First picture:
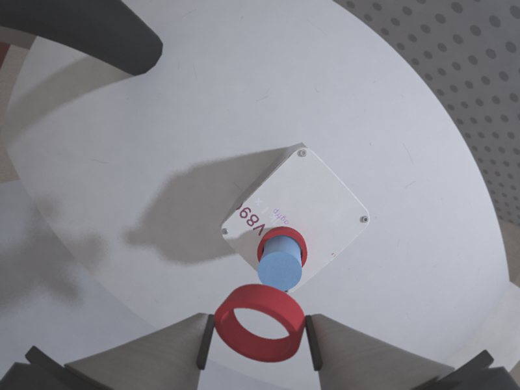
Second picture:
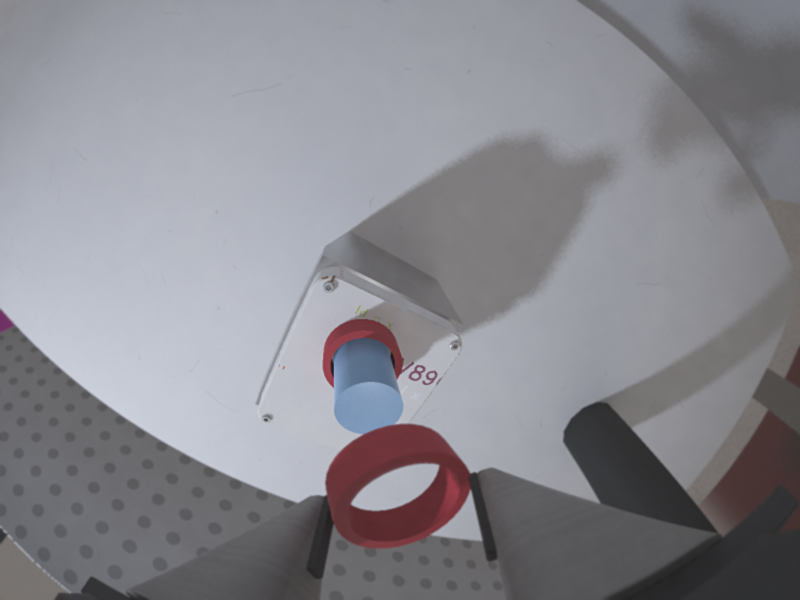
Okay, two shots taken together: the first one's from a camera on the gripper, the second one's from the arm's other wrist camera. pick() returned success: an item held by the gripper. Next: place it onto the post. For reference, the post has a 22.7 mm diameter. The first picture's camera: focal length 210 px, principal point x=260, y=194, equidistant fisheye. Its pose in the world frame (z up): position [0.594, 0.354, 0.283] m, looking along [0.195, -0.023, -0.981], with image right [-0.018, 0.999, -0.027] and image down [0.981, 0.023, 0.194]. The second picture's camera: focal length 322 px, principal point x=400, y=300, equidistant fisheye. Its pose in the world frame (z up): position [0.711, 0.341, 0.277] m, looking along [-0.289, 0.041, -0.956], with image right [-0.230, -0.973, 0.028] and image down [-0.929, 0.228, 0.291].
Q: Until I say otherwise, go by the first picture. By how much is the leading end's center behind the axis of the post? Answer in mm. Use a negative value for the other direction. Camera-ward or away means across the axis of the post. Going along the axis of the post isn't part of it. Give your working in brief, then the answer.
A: The first picture: leading end at x=264, y=316, post at x=279, y=272
The second picture: leading end at x=390, y=475, post at x=368, y=410
Let g be the gap along the axis, d the offset away from the first picture's camera, and s the offset to the right in the first picture
s ≈ -3.0 mm
In the first picture it looks 18.2 mm out along the axis: 0.43 g + 0.9 d + 0.03 s = 18.2
In the second picture it looks 16.9 mm out along the axis: 0.66 g - 0.75 d + 0.05 s = 16.9
Solving: g = 31.7 mm, d = 5.2 mm
Final answer: 5.2
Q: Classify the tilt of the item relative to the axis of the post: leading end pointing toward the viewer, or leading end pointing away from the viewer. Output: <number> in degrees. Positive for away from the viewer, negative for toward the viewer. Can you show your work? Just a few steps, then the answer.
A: Leading end at x=264, y=316
10 mm back along its center line: x=254, y=334
If it were straight, that would be at x=260, y=333
The difference has a component of 2.4 px away from the viewer
At about 1.99 px/mm, that's 2.4 / 1.99 = 1.2 mm
Its rear end leans asin(1.2 / 10) = 7° that way, so its leading end points toward the viewer
Final answer: -7
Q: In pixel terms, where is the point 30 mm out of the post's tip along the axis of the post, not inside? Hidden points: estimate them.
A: x=274, y=305
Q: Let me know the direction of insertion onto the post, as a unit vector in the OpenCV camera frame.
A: [0.15, -0.08, 0.99]
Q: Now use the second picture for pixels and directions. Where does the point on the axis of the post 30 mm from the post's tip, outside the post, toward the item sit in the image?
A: x=380, y=484
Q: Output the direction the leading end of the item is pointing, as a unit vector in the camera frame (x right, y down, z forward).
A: [-0.33, -0.22, 0.92]
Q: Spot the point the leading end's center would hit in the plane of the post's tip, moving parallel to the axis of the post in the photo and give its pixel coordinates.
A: x=375, y=396
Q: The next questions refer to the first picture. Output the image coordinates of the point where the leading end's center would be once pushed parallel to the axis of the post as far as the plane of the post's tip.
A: x=272, y=280
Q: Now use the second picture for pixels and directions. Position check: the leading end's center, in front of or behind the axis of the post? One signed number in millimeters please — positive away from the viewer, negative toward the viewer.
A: -5.2
